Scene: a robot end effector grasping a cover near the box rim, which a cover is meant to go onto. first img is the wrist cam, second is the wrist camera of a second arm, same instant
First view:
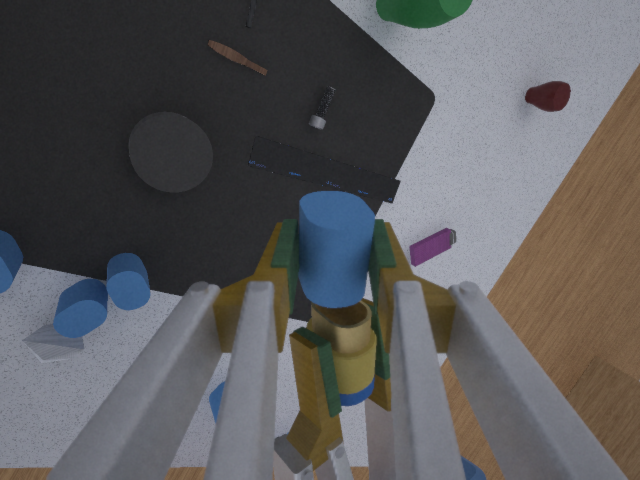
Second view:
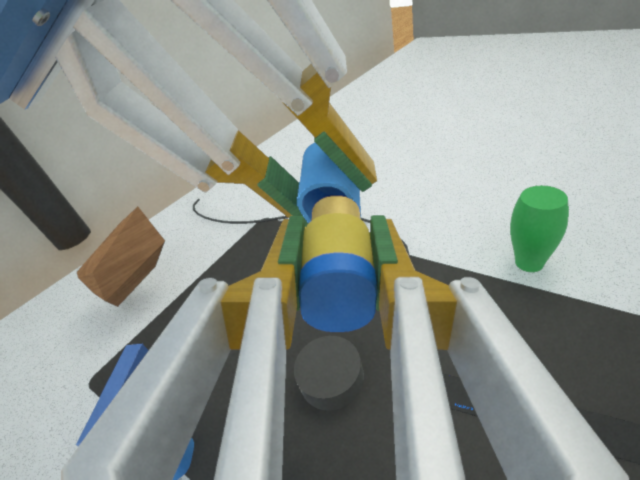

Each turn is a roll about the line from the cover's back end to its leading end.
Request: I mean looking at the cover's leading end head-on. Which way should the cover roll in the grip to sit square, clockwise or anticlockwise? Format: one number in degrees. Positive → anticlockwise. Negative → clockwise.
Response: 16

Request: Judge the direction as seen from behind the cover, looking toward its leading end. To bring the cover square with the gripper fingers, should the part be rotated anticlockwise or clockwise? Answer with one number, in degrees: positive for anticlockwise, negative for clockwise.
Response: -16

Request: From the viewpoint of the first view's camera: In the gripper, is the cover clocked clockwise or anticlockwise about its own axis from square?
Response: anticlockwise
